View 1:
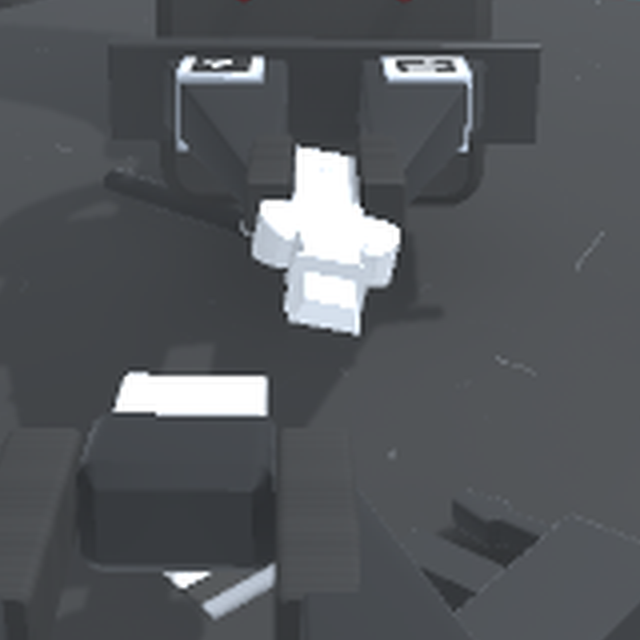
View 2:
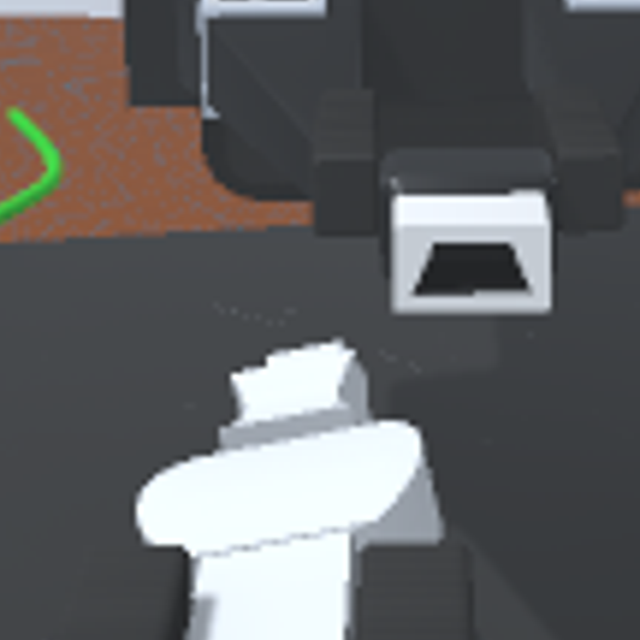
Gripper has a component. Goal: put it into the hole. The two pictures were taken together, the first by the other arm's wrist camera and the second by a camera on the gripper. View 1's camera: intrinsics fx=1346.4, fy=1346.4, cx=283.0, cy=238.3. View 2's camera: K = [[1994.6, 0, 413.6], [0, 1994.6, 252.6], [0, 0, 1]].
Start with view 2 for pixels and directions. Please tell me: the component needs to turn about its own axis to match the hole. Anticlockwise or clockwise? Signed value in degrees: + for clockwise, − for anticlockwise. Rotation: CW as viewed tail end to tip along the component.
+11
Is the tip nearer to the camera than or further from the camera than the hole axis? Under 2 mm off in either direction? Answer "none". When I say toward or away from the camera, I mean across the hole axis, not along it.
none
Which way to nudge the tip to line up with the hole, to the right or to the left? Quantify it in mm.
Right, 14.8 mm
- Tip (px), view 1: [327, 315]
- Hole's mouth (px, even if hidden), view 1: [195, 412]
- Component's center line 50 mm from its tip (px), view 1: [324, 197]
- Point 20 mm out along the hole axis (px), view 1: [209, 339]
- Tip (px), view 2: [309, 366]
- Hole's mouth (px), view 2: [472, 269]
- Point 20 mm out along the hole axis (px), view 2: [478, 344]
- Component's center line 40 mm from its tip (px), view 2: [279, 593]
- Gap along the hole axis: 26.5 mm
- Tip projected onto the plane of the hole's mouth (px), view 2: [323, 264]
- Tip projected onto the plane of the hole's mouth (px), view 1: [329, 408]
